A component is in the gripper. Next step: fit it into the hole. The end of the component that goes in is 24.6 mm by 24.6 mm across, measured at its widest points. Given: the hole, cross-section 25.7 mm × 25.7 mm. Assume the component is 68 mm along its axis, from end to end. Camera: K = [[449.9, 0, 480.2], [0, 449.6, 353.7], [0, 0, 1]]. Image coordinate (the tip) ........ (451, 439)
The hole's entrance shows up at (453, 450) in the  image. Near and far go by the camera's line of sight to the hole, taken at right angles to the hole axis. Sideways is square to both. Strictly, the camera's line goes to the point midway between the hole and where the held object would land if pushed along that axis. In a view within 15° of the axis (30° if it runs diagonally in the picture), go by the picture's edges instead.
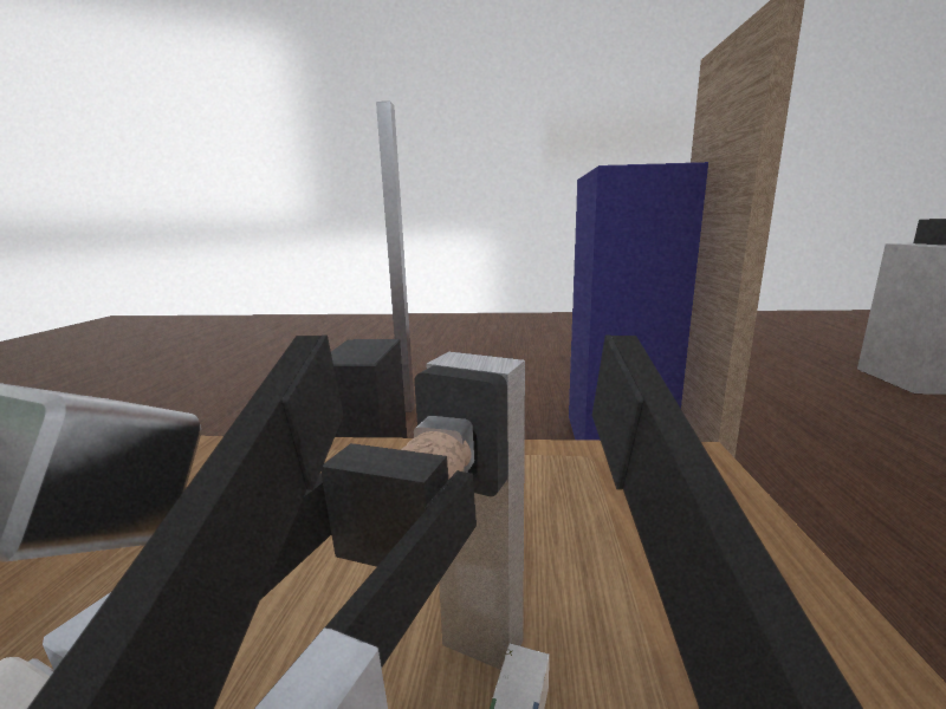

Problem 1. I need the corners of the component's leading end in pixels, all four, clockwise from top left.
(427, 415), (471, 419), (474, 463), (431, 457)
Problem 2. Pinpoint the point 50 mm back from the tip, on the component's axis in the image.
(400, 495)
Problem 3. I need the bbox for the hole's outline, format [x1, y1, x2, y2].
[429, 422, 476, 478]
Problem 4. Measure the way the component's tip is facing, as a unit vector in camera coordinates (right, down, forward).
[0.34, -0.27, 0.90]
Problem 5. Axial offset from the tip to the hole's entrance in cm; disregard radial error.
0.2 cm
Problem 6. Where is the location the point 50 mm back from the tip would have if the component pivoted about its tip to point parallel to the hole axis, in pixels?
(390, 492)
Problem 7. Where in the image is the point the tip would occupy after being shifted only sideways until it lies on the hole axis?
(451, 451)
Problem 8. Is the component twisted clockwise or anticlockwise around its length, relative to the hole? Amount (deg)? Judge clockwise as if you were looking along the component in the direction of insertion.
Anticlockwise, 1.9°
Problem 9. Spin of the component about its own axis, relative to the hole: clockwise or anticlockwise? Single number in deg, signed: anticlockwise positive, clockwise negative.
+1.9
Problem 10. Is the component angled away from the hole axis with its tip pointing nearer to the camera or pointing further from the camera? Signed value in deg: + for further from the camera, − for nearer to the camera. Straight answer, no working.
+3.7
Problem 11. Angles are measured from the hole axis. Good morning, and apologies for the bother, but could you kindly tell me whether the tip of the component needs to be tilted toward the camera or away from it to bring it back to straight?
Toward
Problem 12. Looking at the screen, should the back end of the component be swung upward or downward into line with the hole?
upward
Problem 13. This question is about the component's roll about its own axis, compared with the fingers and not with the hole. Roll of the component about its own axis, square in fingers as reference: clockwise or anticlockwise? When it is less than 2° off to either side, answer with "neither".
neither
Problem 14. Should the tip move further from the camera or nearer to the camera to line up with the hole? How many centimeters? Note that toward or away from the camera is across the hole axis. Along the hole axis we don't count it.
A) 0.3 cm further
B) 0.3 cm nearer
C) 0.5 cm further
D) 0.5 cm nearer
C
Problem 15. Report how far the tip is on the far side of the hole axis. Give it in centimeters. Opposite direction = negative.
-0.5
